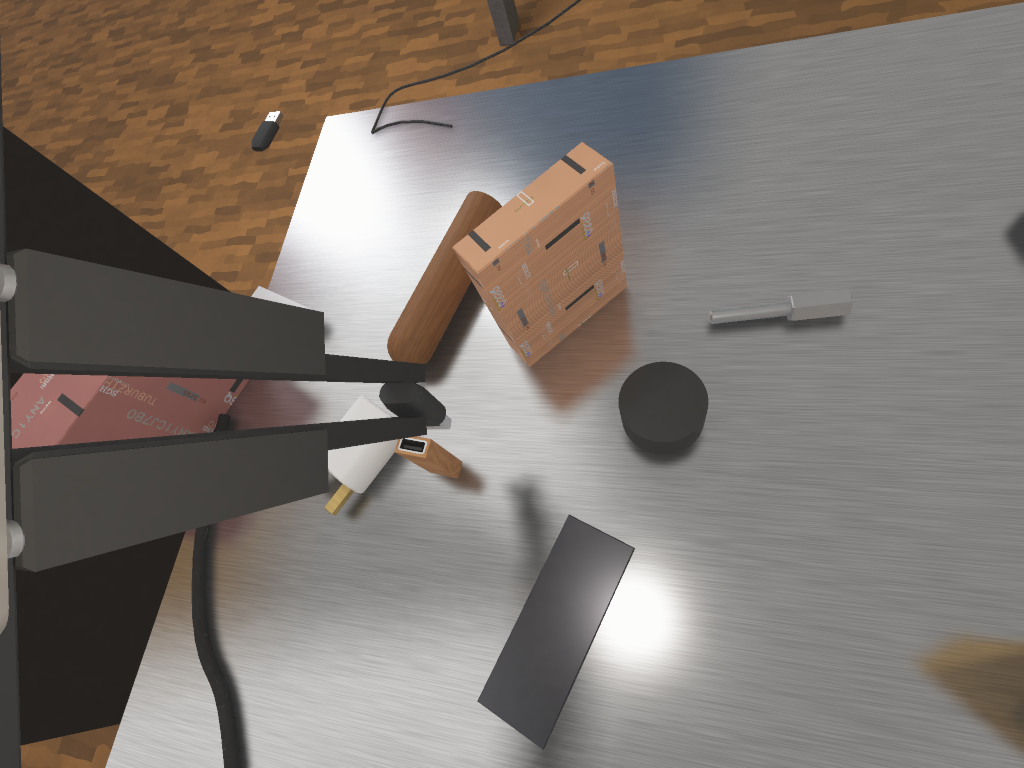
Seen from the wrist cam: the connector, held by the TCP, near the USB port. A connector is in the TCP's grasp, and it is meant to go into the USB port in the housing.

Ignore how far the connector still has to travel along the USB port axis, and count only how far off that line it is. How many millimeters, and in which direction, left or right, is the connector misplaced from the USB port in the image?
21.5 mm, right
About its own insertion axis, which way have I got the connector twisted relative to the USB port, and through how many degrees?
Counterclockwise, through 9 degrees.
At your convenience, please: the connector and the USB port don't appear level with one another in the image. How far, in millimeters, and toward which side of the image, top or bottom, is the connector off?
Toward the top, 1.5 mm
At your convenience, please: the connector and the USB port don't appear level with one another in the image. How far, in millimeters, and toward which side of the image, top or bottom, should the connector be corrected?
Toward the bottom, 1.5 mm
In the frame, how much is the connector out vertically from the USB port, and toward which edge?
1.5 mm, toward the top edge
